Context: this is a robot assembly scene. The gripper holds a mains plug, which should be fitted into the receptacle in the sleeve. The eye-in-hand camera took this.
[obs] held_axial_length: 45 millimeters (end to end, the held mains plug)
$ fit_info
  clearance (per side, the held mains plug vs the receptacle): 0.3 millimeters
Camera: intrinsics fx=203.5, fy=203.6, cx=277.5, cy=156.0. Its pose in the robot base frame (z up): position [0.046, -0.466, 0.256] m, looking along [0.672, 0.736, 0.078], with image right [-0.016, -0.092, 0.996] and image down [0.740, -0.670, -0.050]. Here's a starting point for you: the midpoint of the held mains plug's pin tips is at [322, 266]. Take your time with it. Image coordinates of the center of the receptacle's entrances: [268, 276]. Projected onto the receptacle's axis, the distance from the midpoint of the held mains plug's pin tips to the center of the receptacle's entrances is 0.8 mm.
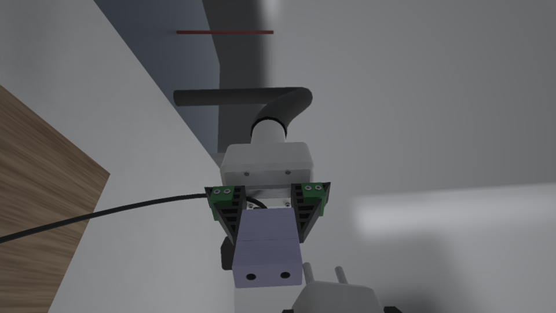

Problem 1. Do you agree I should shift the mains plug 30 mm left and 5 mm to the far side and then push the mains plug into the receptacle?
Not yet. Tilt the mains plug's rear end 2 deg left and 3 deg to the near side, pivoting on its leading end. Turn it 18 deg counterclockwise, as seen from its rear end. Then make that move, and push it straight in.
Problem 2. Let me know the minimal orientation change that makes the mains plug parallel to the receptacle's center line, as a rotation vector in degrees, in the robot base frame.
[3, -1, -2]
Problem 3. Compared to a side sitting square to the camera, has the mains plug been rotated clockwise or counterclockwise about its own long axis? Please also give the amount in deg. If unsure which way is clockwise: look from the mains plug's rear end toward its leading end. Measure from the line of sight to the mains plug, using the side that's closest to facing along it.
33 deg clockwise
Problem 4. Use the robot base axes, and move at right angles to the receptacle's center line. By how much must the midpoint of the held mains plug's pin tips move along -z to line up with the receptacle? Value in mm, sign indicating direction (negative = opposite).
30
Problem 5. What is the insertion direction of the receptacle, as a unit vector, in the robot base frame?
[0.28, 0.96, 0.06]
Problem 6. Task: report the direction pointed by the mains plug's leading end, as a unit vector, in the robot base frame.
[0.24, 0.97, 0.01]
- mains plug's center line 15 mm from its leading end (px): [331, 295]
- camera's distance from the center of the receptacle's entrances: 13.1 cm
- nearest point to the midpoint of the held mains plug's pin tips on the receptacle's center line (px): [268, 277]
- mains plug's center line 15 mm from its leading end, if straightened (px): [329, 295]
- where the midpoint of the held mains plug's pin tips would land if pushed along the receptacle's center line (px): [322, 264]
